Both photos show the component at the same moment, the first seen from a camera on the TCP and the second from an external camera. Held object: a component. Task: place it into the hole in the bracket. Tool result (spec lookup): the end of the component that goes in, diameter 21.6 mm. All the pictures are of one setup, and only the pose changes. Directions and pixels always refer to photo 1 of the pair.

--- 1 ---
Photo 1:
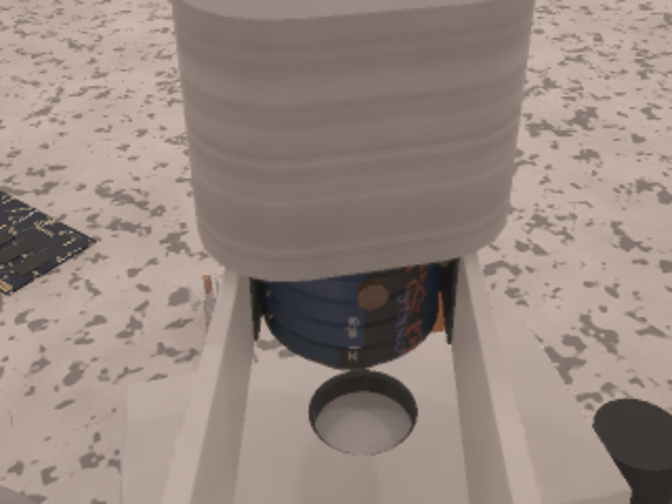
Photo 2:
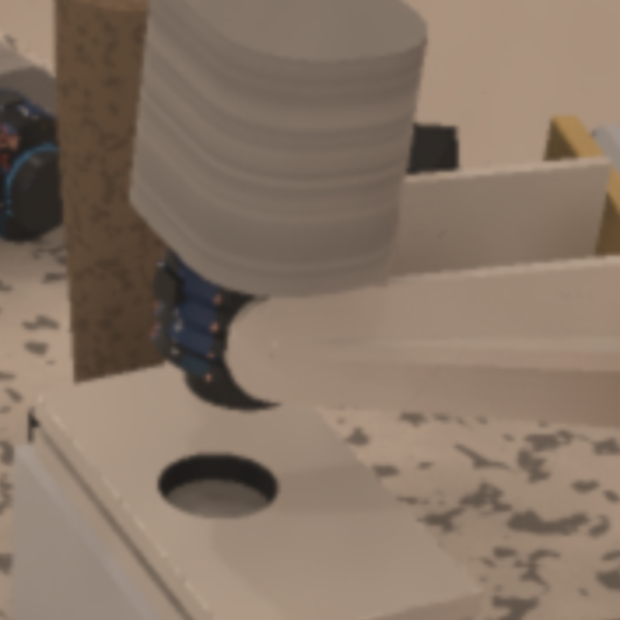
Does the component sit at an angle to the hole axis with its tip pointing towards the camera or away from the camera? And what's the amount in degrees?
Away, 4 degrees

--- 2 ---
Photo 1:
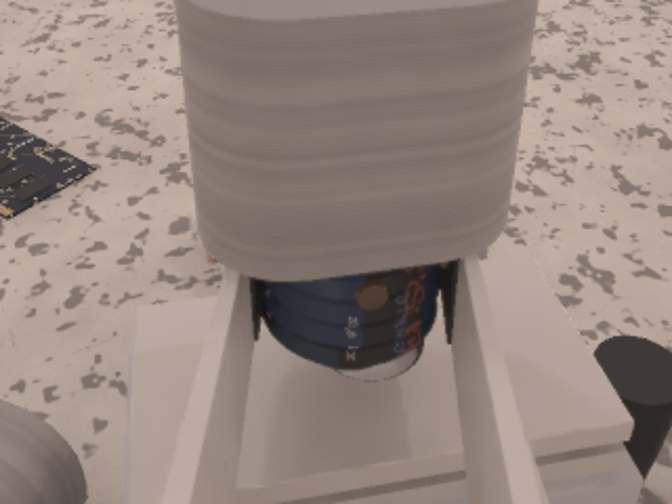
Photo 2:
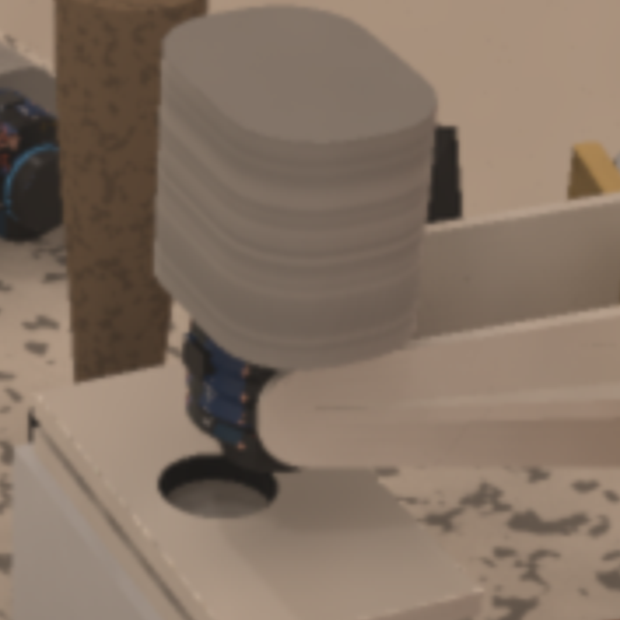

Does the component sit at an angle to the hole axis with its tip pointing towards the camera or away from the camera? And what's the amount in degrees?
0 degrees
